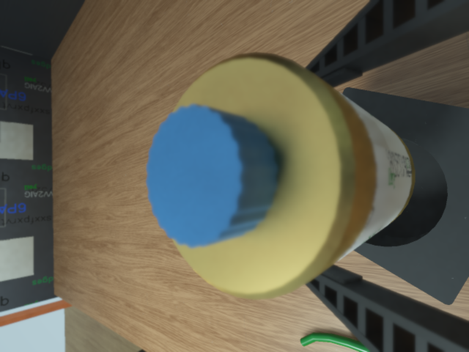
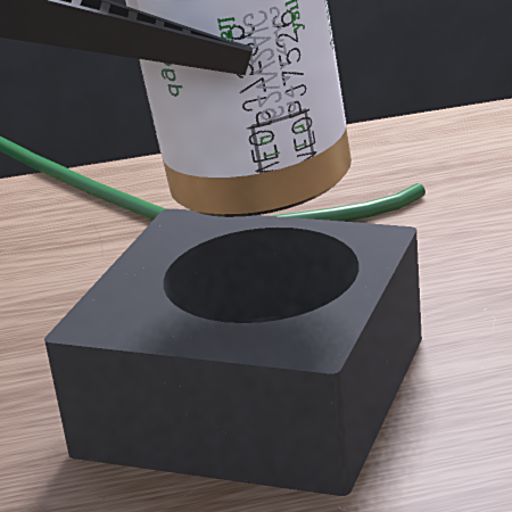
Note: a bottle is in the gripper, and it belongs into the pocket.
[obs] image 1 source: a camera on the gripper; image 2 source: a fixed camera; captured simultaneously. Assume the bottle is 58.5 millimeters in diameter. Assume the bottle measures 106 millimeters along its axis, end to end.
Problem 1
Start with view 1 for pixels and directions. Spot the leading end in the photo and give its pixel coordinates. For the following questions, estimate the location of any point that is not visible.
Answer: (347, 175)
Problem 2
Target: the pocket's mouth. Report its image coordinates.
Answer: (377, 190)
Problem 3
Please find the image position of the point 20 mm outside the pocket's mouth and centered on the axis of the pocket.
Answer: (366, 191)
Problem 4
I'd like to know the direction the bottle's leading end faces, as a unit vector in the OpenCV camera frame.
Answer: [0.64, 0.00, 0.77]
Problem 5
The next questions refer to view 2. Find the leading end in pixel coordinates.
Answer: (261, 178)
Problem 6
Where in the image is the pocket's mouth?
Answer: (261, 272)
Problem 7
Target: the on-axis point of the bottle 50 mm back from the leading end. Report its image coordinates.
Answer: (232, 27)
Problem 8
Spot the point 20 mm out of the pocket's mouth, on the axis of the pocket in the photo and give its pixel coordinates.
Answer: (255, 219)
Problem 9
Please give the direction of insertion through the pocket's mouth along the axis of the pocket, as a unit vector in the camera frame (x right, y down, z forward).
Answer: [0.07, 0.87, 0.48]
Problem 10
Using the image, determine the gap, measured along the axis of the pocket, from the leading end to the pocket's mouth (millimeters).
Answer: 38 mm
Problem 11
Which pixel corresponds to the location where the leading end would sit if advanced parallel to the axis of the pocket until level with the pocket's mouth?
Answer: (273, 282)
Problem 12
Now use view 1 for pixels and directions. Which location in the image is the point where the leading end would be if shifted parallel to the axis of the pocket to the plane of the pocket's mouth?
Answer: (371, 177)
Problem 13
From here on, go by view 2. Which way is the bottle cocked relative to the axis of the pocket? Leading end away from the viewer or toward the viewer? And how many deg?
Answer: Toward, 1.2°
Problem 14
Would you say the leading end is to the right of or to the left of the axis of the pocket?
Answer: Right
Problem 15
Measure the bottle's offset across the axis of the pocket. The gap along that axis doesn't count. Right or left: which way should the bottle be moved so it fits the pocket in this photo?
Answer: left
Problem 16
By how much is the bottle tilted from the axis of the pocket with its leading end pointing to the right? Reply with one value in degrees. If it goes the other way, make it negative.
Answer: 4.3
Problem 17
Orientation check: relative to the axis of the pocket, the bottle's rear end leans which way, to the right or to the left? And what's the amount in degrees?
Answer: Left, 4.3°
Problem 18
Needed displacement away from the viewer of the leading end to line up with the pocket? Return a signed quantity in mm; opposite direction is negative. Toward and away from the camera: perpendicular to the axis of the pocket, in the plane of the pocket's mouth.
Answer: 8
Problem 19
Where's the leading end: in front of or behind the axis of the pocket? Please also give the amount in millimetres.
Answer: In front, 8 mm
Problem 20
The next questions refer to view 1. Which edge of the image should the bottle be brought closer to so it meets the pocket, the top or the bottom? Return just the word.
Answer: bottom
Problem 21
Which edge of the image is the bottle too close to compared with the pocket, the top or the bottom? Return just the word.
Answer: top
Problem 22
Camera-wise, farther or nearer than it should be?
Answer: Farther
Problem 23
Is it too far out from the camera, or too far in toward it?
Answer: Too far out from the camera, 3 mm.
